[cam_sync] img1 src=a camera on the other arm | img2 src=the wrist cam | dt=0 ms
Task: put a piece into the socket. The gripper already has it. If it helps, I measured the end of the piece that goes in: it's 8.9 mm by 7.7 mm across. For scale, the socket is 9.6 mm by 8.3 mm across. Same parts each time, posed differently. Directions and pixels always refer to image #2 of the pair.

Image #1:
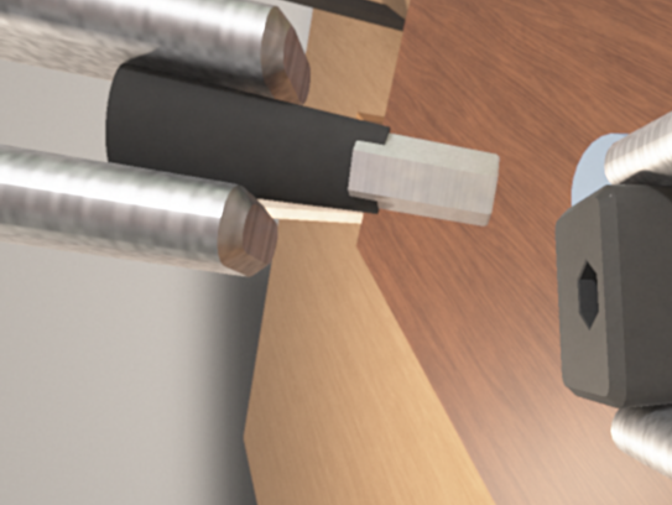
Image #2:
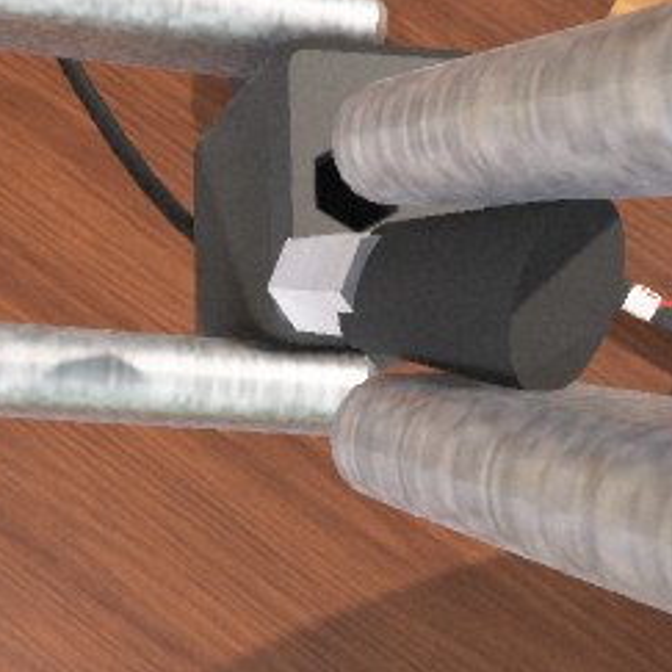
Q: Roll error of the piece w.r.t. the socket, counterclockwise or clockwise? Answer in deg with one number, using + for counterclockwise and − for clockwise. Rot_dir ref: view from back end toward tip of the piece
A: -21.2

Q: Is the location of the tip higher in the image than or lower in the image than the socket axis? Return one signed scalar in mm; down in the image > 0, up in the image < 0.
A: 13

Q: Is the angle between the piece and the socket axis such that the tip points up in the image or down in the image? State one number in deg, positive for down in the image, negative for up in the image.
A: -10.5

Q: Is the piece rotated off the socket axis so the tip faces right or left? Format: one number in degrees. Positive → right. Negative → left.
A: -5.3
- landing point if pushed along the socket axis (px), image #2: (267, 307)

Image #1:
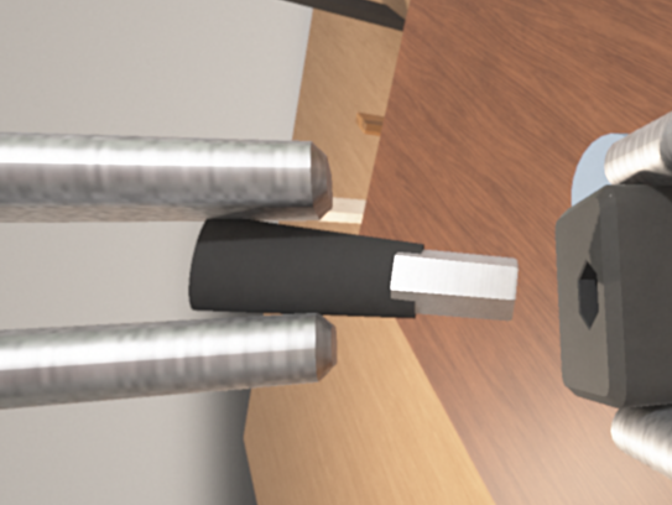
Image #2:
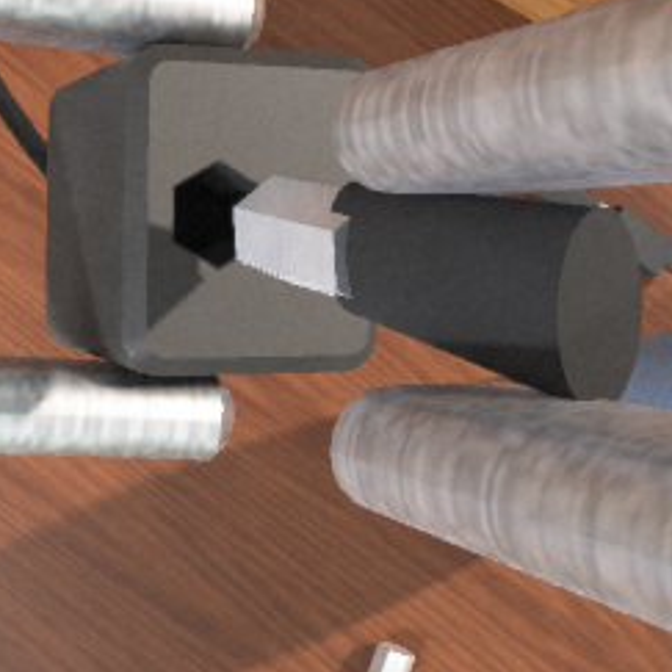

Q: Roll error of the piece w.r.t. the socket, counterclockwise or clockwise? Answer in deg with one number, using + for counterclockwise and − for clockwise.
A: 7.9

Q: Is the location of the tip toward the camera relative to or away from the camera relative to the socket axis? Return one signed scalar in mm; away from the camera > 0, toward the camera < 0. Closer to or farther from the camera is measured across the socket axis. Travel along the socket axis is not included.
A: 1

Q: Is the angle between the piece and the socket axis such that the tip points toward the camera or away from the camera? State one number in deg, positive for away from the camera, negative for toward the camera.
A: -9.2

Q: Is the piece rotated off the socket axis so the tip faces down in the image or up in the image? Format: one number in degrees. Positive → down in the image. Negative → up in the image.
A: -7.9
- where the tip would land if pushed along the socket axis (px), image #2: (233, 227)

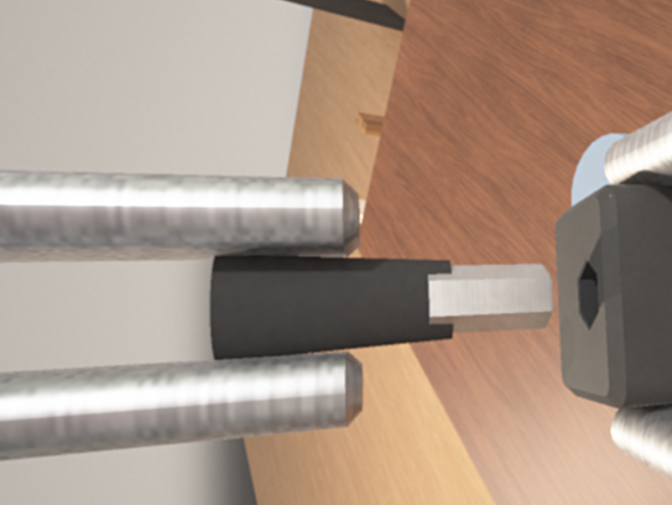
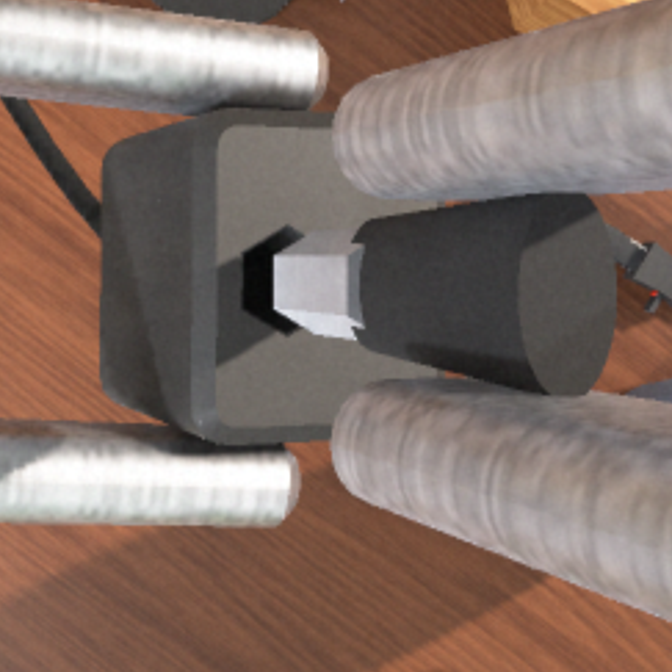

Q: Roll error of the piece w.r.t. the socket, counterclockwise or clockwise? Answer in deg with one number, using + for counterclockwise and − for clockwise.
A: 0.0

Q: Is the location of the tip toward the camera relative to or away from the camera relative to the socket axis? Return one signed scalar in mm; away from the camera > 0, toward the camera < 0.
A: 0

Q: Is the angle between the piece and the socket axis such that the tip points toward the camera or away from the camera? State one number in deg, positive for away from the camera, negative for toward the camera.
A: 0.0

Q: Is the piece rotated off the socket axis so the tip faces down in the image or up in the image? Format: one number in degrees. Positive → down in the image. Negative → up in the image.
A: 0.0
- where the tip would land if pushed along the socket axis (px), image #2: (287, 280)

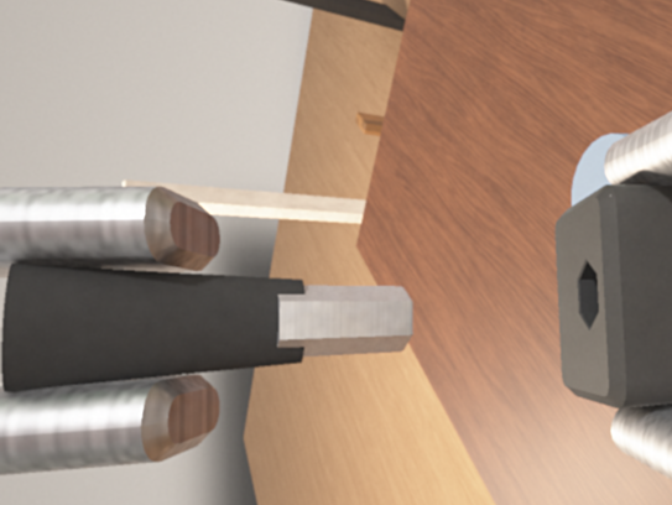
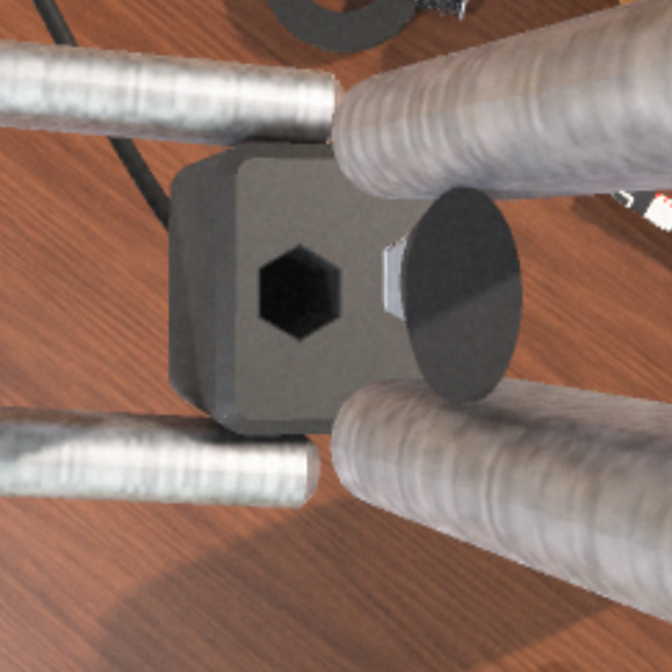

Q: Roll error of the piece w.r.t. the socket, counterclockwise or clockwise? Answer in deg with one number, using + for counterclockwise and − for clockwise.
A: 0.0

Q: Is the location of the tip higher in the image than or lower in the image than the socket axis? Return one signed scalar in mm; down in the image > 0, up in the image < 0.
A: -2

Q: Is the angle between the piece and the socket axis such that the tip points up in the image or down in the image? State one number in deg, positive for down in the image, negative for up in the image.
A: -1.0

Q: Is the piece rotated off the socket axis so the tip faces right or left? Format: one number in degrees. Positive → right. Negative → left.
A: 15.5
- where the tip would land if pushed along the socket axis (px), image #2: (349, 271)
